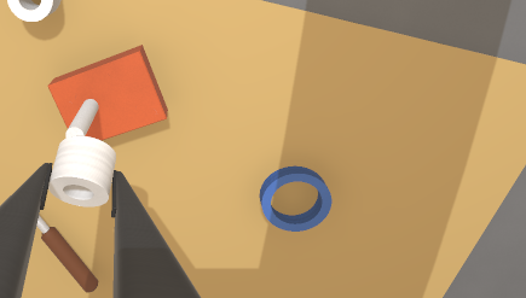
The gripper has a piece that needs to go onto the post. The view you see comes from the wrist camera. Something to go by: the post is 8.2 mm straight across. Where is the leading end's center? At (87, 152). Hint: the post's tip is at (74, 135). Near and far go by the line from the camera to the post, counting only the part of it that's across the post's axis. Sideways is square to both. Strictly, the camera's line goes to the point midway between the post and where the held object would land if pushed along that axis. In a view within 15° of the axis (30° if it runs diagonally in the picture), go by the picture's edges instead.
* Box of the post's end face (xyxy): [65, 127, 83, 144]
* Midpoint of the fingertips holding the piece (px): (82, 170)
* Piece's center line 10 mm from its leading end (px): (82, 174)
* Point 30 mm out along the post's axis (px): (58, 165)
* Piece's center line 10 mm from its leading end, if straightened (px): (82, 163)
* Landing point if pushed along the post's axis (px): (97, 129)
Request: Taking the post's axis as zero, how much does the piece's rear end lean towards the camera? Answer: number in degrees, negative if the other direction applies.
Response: -31.3
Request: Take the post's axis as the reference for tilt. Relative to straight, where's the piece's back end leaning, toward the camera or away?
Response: It's leaning away from the camera.
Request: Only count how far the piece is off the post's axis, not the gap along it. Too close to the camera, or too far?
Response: Too close.
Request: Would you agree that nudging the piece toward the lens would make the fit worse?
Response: Yes
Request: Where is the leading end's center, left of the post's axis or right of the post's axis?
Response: Right
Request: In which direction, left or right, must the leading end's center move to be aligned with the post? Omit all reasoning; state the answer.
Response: Left
